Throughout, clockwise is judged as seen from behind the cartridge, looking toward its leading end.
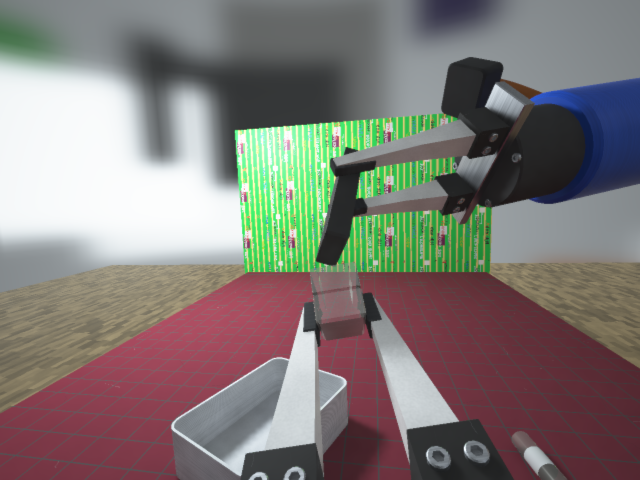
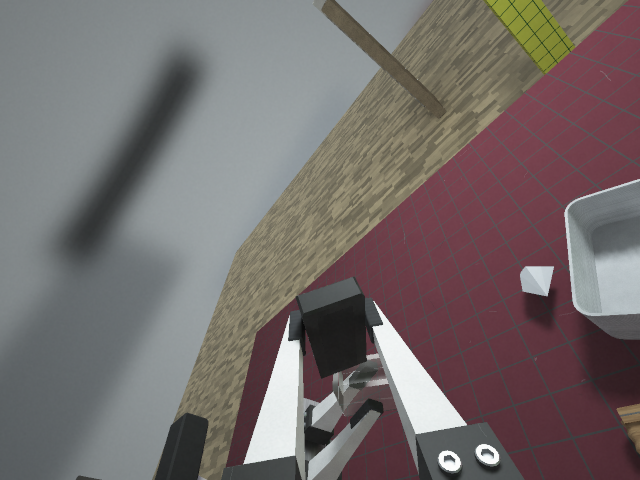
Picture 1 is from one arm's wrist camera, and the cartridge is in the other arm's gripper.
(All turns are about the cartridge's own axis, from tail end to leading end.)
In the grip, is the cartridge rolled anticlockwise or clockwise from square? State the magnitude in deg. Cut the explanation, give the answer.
Anticlockwise, 11 degrees
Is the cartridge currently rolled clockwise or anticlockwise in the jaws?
Anticlockwise
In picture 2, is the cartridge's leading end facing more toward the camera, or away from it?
Away
